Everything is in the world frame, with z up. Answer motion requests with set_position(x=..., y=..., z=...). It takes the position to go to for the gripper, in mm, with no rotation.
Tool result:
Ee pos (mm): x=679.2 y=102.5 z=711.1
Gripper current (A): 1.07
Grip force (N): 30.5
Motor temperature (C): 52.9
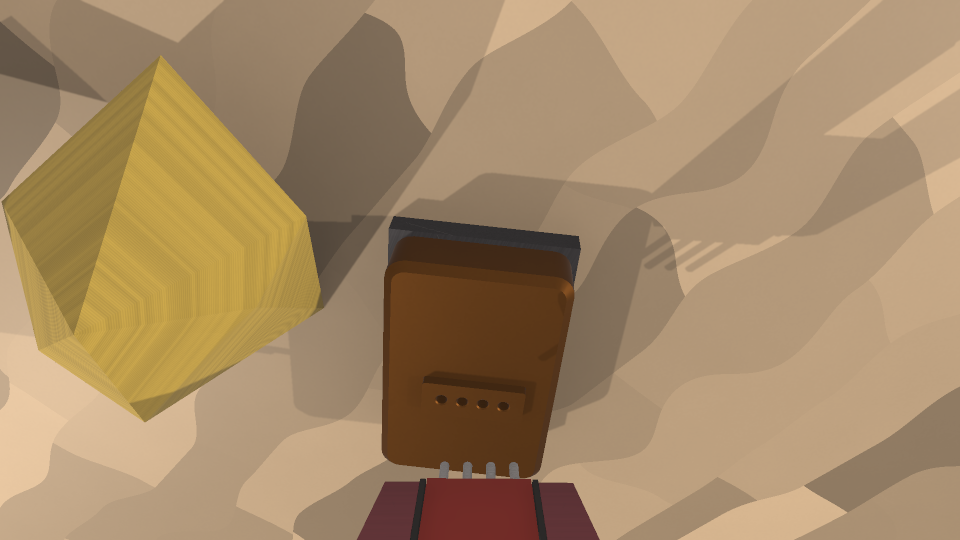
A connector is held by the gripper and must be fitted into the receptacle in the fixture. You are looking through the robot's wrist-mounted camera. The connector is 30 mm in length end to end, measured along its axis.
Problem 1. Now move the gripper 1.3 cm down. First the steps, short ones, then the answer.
Now at x=679.2 y=102.5 z=711.1
Move by x=0.0 y=0.0 z=-13.0
x: 679.2 + 0.0 = 679.2
y: 102.5 + 0.0 = 102.5
z: 711.1 - 13.0 = 698.1
Answer: set_position(x=679.2, y=102.5, z=698.1)
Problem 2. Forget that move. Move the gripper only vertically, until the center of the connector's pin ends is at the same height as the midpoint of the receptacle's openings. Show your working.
Now at x=679.2 y=102.5 z=711.1
Move by x=0.0 y=0.0 z=-18.0
x: 679.2 + 0.0 = 679.2
y: 102.5 + 0.0 = 102.5
z: 711.1 - 18.0 = 693.1
Answer: set_position(x=679.2, y=102.5, z=693.1)
